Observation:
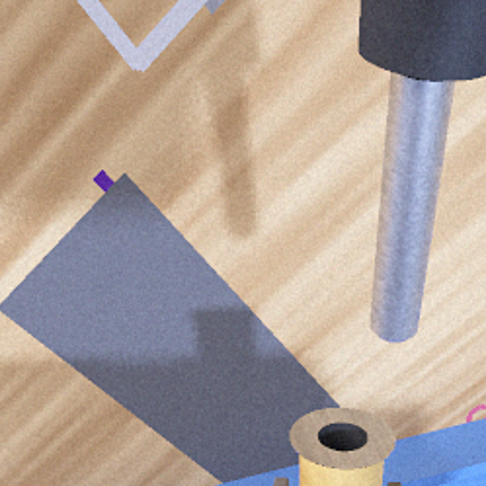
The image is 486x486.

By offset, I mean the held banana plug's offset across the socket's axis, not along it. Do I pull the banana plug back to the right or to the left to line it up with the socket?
left

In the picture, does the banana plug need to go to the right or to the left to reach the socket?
It needs to go to the left.

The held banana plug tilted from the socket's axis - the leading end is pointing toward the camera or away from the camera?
away

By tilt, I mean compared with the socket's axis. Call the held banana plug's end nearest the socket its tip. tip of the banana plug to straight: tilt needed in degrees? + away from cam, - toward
-7°
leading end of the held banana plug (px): (392, 333)
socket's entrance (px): (343, 437)
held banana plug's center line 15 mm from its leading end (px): (418, 117)
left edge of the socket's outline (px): (317, 435)
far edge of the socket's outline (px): (344, 423)
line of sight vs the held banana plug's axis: 59 degrees
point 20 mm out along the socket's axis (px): (352, 196)
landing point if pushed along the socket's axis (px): (382, 438)
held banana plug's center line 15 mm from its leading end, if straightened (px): (414, 109)
